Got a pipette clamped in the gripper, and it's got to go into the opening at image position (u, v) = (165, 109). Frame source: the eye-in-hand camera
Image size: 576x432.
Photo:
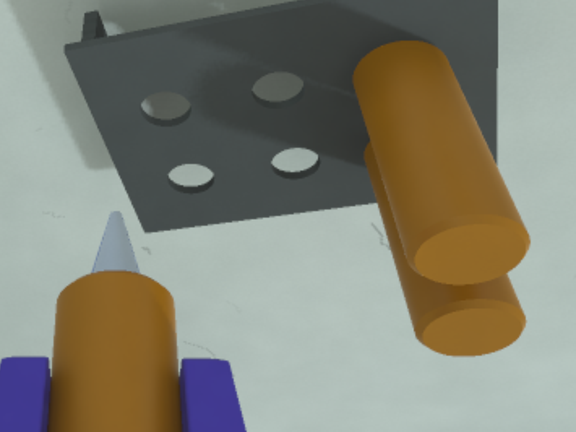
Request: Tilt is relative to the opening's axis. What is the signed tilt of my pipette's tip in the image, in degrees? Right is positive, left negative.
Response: -2.1°
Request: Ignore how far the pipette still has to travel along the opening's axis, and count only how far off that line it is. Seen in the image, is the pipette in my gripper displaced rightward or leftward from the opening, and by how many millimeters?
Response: Leftward, 9 mm
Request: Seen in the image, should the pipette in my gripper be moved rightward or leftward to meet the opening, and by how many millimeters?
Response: Rightward, 9 mm
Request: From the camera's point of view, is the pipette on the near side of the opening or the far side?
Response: The near side.
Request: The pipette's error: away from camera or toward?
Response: Toward the camera.
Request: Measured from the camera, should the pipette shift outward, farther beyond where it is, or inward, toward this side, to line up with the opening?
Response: Outward
